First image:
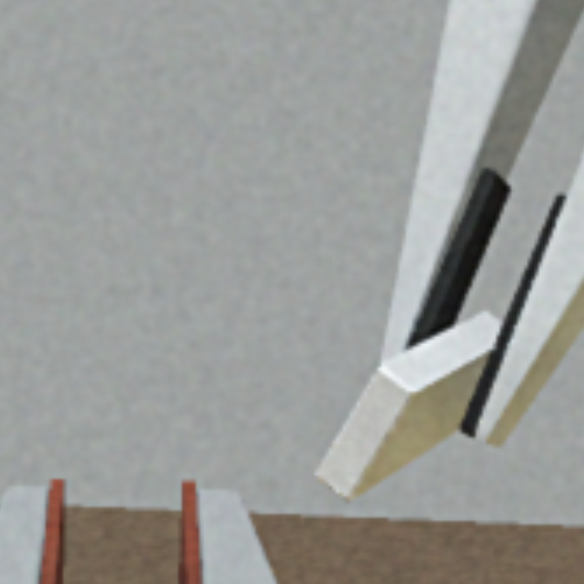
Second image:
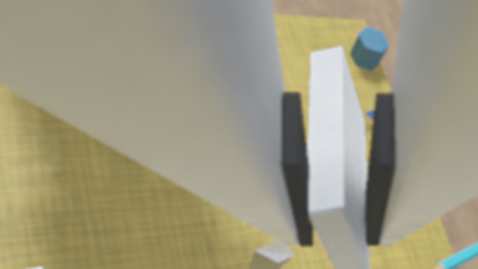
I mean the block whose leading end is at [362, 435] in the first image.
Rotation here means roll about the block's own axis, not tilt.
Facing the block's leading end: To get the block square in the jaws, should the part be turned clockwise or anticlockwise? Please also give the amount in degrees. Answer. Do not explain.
14 deg anticlockwise

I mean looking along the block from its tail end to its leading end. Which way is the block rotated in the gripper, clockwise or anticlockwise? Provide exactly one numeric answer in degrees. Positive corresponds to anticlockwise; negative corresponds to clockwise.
14
